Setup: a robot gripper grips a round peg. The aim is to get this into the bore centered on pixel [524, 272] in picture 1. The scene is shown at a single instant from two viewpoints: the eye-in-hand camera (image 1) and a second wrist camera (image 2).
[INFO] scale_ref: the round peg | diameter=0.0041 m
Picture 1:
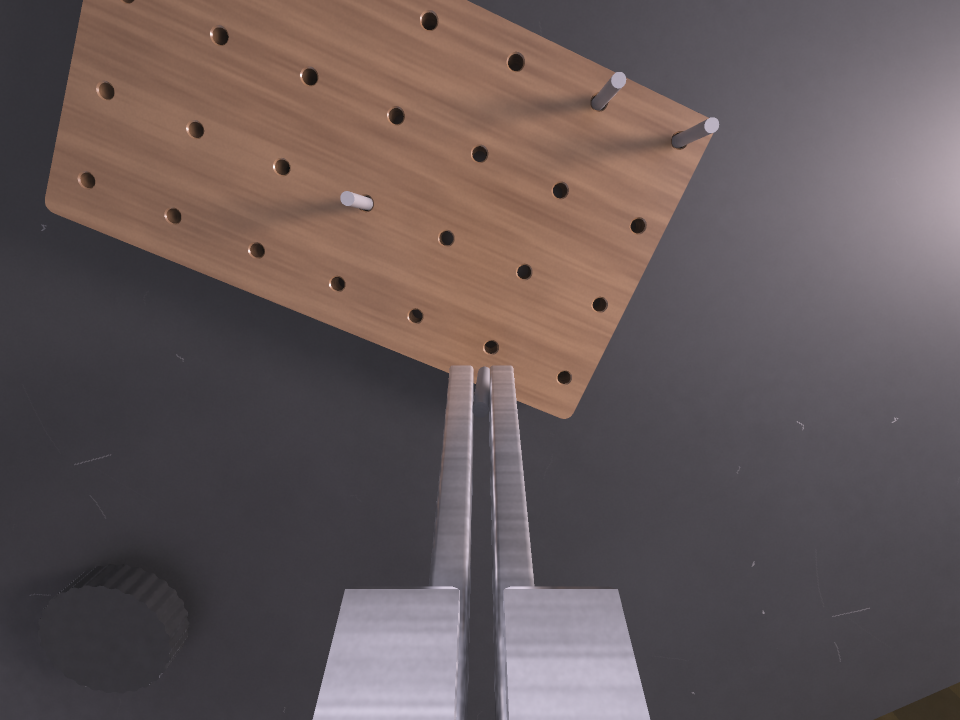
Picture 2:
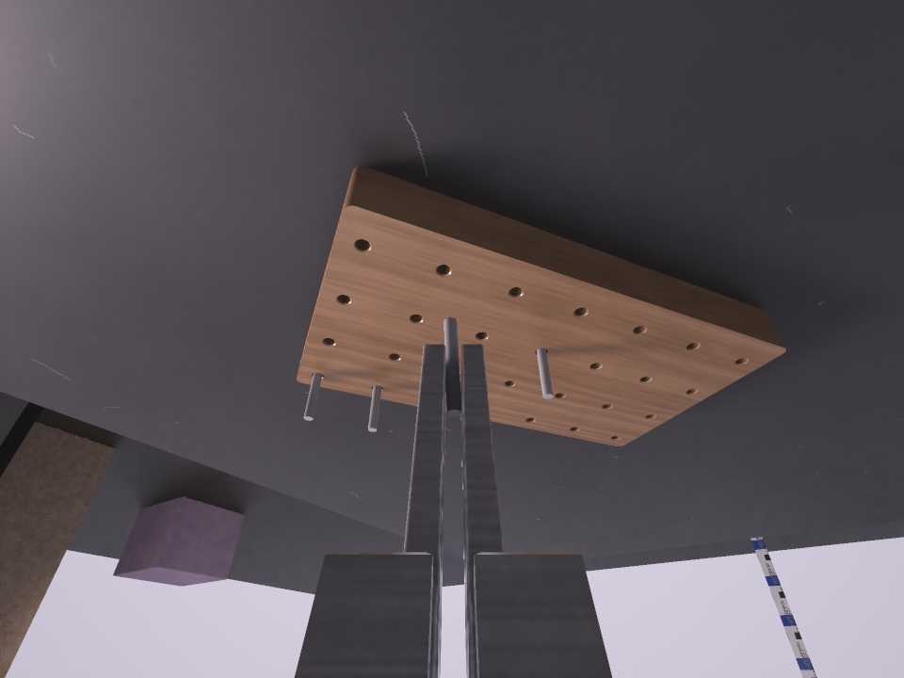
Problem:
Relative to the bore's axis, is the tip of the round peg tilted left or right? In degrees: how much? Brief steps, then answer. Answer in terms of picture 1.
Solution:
Tip at (484, 372)
30 mm back along its center line: (480, 406)
If it were straight, that would be at (485, 406)
The difference has a component of 4.4 px left
At about 4.02 px/mm, that's 4.4 / 4.02 = 1.1 mm
Its tail end leans asin(1.1 / 30) = 2° that way, so its tip points right
Answer: 2° right
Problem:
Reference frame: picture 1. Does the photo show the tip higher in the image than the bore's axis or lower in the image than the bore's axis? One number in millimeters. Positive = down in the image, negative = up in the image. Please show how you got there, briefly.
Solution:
Tip at (484, 372), bore at (524, 272)
Gap along the axis ≈ 25.0 mm
Pushed straight in, it lands at (484, 353)
Its miss has a component of 81.3 px down in the image
Scale that way ≈ 2.81 px/mm
Offset = 81.3 / 2.81 = 28.9 mm
Answer: 28.9
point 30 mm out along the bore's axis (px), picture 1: (533, 280)
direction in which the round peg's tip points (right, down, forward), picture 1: [0.04, -0.24, 0.97]
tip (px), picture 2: (450, 321)
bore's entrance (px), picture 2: (416, 319)
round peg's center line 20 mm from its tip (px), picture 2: (452, 375)
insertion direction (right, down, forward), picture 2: [0.00, -0.79, 0.61]
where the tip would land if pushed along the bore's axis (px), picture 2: (450, 266)
